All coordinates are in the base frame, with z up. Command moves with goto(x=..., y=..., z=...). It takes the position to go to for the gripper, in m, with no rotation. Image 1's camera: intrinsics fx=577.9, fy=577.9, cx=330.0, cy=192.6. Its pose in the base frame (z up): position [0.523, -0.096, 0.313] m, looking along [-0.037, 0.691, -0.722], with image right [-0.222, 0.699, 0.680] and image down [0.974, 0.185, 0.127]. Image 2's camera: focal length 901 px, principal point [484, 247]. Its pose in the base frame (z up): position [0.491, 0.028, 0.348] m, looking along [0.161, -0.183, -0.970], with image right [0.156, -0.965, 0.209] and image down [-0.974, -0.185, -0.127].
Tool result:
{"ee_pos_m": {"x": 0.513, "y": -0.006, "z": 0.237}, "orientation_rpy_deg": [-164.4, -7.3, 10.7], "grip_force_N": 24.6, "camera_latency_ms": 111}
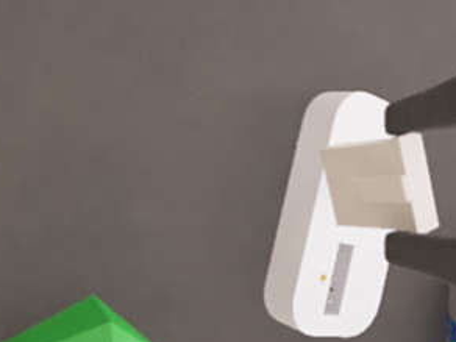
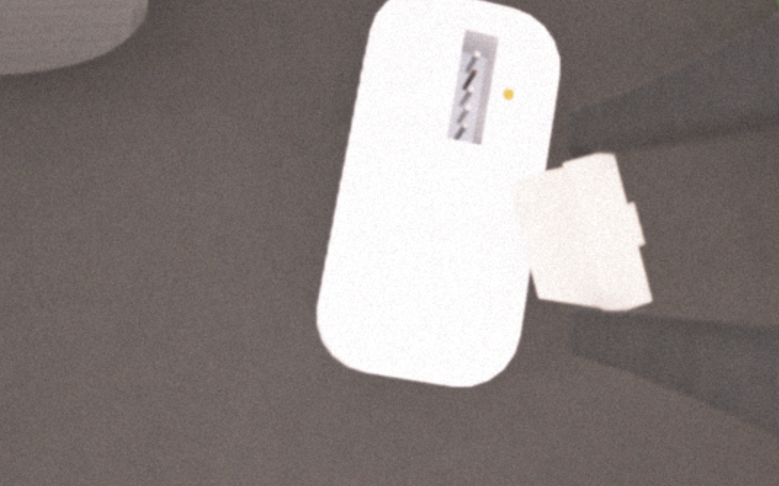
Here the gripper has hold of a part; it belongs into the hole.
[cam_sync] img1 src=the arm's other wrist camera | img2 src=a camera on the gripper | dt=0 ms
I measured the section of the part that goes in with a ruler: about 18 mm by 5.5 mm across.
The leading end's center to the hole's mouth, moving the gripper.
goto(x=0.535, y=0.007, z=0.232)
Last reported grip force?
24.6 N
